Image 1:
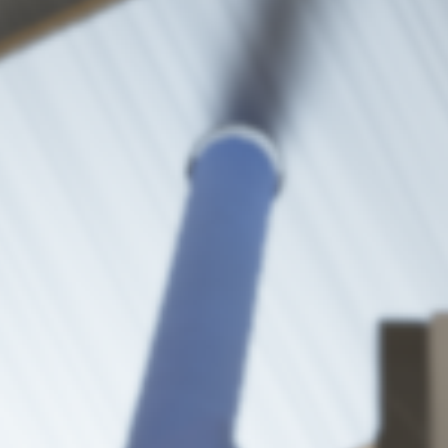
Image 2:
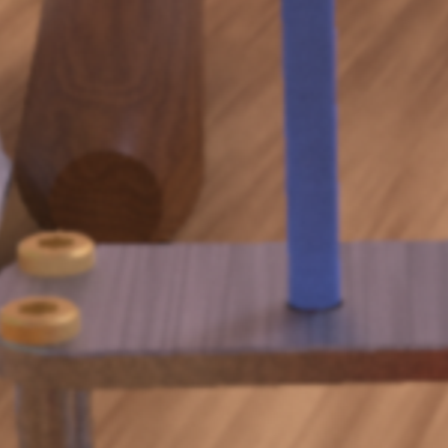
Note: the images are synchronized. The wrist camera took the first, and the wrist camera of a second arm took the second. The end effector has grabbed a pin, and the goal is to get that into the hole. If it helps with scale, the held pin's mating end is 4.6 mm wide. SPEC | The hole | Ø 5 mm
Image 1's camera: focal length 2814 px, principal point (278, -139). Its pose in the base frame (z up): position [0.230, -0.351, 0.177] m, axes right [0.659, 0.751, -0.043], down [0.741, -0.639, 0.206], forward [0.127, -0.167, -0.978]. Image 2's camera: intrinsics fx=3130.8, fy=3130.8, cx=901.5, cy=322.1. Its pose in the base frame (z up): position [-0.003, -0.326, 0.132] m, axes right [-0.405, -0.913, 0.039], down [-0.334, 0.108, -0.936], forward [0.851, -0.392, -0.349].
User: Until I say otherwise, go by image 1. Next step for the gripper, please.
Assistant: It's lined up and straight, so slide it straight in.

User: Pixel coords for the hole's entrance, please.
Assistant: (234, 173)

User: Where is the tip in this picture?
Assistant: (234, 175)

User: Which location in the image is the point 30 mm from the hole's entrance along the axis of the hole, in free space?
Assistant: (194, 390)

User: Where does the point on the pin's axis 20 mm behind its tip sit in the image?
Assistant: (207, 310)

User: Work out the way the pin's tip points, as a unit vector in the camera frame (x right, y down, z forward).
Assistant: [0.05, -0.21, 0.98]

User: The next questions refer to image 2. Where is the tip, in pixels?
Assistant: (314, 300)

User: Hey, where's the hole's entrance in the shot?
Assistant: (314, 302)

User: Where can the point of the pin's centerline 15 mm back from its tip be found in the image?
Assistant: (311, 142)

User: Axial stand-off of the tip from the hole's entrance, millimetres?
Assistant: 0.2 mm

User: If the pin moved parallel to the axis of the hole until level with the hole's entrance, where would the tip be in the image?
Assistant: (314, 302)

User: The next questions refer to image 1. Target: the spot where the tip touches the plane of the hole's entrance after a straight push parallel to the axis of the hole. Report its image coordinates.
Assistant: (235, 175)

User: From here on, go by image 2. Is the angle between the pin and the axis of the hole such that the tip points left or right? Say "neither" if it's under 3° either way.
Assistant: neither
